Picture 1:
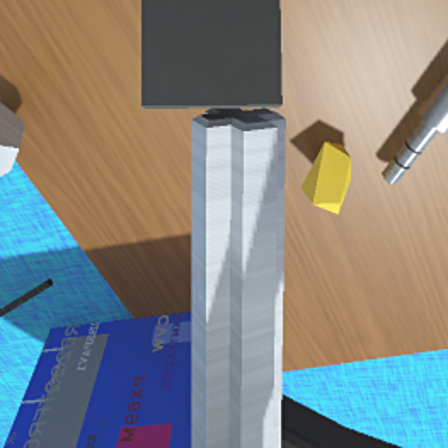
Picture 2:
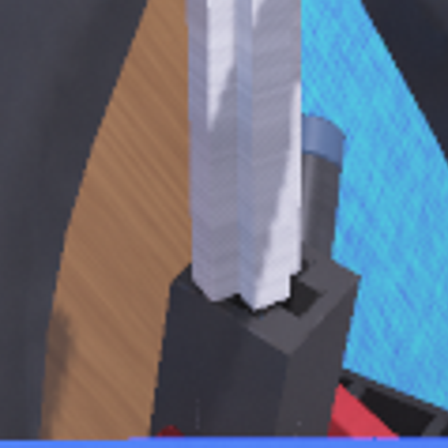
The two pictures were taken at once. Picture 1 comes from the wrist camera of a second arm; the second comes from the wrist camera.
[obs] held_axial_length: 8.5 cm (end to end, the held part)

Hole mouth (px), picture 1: (213, 106)
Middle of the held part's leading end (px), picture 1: (239, 113)
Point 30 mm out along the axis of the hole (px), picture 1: (215, 323)
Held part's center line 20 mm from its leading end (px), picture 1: (237, 245)
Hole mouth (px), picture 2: (267, 276)
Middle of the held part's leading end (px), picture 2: (246, 280)
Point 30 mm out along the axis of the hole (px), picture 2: (302, 84)
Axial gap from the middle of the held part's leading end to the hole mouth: 1 mm
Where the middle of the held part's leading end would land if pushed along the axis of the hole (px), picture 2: (245, 287)
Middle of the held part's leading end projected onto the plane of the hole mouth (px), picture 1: (238, 105)

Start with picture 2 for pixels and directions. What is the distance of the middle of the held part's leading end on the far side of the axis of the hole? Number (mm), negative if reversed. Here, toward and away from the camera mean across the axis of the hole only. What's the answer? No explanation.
-3

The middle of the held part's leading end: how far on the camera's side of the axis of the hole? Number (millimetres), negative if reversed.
3

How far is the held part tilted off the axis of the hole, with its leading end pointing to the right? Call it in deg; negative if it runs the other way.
8.8

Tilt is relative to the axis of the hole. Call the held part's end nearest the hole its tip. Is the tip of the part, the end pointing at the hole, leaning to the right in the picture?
Yes

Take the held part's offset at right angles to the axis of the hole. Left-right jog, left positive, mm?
-3 mm

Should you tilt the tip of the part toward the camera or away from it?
away

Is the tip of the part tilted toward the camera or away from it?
toward

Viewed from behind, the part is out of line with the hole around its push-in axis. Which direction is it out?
Clockwise

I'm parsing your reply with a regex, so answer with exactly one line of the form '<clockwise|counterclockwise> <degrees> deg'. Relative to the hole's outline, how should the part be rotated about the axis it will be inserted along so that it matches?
counterclockwise 26.5 deg

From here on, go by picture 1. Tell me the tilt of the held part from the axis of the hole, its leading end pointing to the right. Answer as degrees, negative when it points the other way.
0.9

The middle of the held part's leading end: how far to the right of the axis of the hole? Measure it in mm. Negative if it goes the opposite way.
4

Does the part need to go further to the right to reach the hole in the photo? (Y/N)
N
